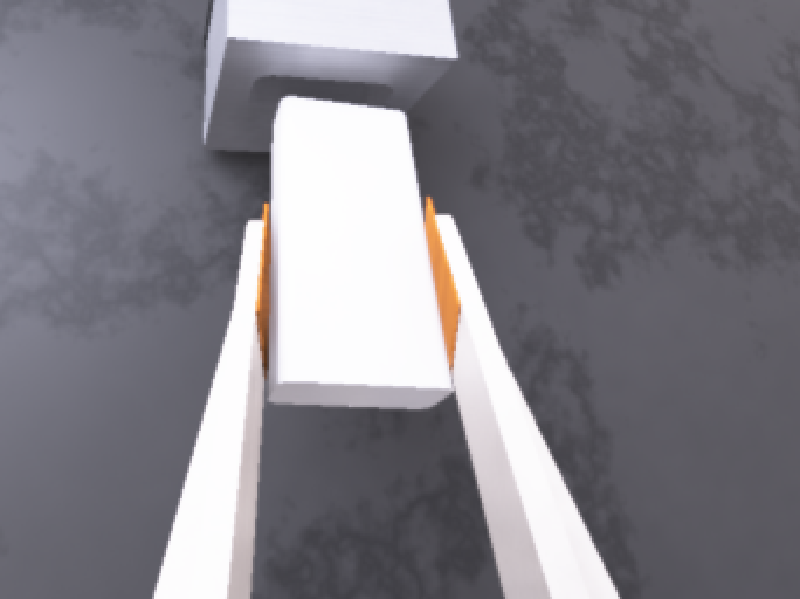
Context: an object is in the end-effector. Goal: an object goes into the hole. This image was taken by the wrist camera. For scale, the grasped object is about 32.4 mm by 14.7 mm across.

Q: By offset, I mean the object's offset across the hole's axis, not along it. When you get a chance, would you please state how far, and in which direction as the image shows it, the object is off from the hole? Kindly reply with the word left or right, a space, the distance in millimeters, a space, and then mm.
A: right 4.5 mm
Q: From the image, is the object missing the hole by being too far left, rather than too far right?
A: No
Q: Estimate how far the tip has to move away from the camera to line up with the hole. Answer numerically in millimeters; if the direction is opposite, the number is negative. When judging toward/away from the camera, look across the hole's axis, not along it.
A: 0.7
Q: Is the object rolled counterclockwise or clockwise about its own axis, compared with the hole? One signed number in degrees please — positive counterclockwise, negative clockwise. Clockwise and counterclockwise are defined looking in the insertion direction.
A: 1
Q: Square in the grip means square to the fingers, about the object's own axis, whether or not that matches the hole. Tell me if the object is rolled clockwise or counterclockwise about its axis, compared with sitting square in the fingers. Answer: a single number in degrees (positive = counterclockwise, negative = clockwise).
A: -15
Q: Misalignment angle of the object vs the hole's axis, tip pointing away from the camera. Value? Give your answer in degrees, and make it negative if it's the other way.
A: 16
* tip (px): (338, 122)
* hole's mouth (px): (319, 96)
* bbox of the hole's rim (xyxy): [245, 73, 399, 115]
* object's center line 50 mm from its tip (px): (353, 317)
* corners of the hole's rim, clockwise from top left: (256, 73), (399, 85), (373, 115), (245, 106)
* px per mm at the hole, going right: 3.8
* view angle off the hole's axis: 64°
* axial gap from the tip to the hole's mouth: 8.1 mm
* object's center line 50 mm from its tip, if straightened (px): (352, 332)
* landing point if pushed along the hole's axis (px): (337, 94)
